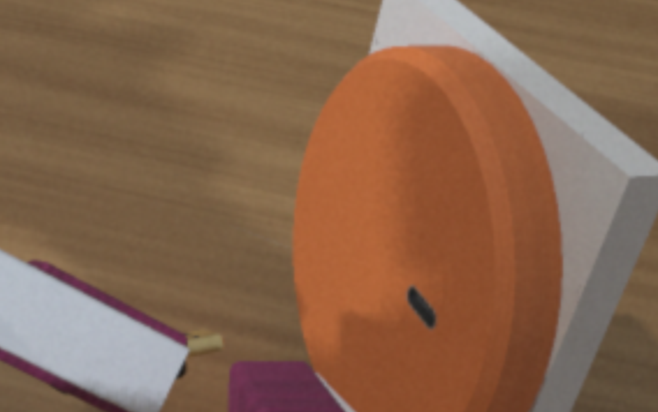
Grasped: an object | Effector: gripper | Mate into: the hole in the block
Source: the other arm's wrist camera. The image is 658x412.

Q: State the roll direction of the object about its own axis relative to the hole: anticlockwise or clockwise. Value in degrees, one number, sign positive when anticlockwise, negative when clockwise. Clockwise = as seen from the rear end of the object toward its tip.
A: 30
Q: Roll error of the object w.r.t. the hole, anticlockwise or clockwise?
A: anticlockwise
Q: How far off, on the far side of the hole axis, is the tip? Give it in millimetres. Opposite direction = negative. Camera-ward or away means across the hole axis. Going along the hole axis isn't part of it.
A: -1.7
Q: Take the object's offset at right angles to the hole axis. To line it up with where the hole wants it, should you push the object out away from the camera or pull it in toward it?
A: Push out
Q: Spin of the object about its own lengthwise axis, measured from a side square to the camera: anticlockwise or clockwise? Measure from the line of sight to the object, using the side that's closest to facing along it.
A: clockwise
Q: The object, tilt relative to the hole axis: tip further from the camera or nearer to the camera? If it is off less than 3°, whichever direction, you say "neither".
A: neither
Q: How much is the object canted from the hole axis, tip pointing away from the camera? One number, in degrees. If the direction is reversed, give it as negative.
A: -1
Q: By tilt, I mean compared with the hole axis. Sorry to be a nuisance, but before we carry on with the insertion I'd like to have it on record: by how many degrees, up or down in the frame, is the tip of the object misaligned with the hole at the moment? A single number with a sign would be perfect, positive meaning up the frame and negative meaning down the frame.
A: +6°
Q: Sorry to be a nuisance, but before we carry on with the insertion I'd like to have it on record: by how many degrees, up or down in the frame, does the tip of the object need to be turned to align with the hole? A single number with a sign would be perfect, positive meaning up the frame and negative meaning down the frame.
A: -6°
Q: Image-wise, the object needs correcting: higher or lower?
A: Higher
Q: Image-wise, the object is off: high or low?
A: Low
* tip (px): [213, 339]
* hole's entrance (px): [421, 307]
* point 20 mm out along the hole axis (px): [301, 317]
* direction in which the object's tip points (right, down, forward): [0.95, -0.20, 0.23]
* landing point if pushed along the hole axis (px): [428, 321]
